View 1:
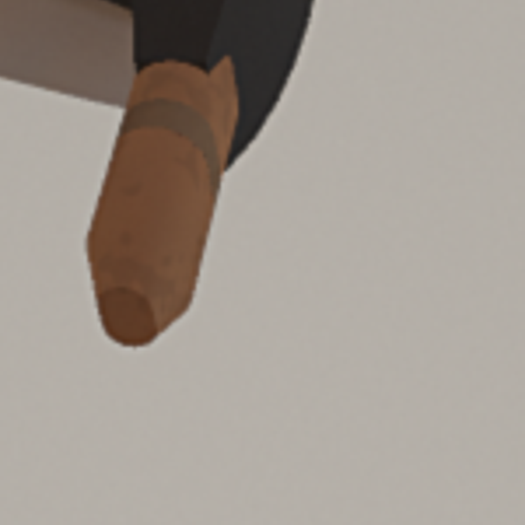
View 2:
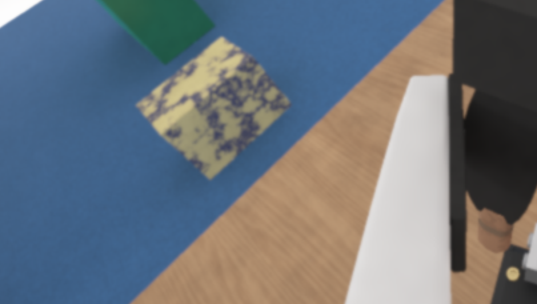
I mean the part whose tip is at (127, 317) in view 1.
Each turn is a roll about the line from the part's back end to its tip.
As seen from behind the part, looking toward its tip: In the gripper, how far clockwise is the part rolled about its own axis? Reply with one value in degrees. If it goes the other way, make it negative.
27
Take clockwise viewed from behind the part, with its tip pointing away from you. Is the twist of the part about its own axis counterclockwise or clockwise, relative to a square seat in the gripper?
clockwise
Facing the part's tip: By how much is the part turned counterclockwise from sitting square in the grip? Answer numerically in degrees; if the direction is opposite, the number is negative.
27
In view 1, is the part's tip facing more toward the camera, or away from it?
toward
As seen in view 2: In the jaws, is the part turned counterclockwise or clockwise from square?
clockwise
